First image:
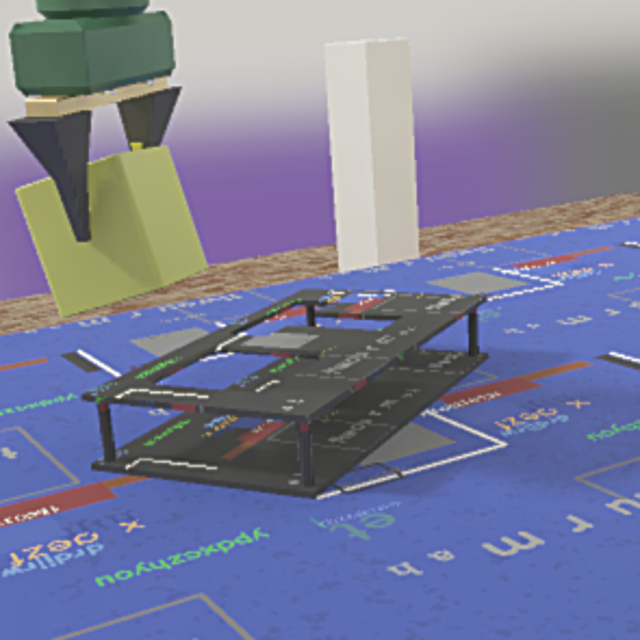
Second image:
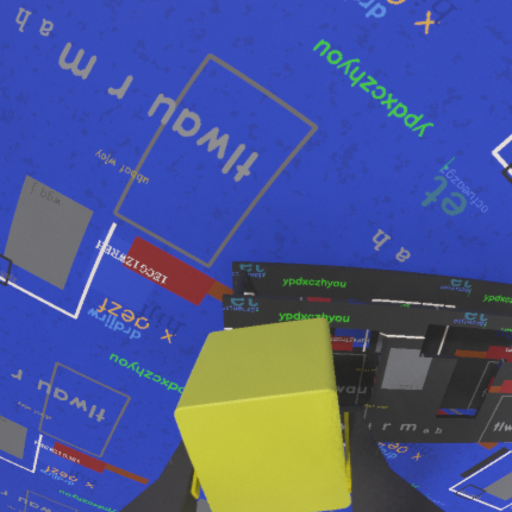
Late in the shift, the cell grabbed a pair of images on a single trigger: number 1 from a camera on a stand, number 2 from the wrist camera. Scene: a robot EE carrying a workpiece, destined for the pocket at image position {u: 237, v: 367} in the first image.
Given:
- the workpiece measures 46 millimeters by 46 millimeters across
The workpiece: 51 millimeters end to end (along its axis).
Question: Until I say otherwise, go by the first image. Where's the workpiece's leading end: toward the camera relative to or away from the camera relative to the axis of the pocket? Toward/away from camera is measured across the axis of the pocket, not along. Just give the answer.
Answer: Toward
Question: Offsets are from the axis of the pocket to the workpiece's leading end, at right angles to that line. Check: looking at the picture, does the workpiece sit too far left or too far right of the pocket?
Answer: Too far left
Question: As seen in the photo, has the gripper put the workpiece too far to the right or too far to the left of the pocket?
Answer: It has put it too far to the left.
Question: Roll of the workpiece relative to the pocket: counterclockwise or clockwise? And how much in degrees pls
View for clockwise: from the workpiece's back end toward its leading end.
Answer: 10.4° counterclockwise
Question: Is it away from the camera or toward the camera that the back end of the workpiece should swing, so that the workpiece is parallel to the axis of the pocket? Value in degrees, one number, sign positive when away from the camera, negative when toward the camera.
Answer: -8.5
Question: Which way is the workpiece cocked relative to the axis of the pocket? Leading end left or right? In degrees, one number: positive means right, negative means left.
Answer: 12.4
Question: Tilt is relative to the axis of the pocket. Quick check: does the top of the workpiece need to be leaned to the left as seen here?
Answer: No.
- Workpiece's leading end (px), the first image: (137, 293)
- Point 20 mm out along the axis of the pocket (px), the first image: (232, 319)
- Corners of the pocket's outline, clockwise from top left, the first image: (145, 381), (216, 346), (325, 353), (261, 391)
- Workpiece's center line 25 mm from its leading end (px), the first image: (115, 231)
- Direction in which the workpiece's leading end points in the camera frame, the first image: [0.30, 0.94, 0.18]
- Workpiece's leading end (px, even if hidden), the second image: (275, 378)
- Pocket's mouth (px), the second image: (323, 371)
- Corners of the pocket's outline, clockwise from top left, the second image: (269, 327), (386, 332), (369, 408), (270, 406)
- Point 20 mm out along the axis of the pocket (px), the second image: (324, 401)
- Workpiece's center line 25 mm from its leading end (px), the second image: (272, 414)
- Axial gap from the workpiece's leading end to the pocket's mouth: 34.6 mm
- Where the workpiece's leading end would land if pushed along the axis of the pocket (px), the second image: (280, 323)
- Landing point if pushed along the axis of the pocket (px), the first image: (147, 377)
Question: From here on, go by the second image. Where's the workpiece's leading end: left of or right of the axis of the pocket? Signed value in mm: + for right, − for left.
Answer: -20.9
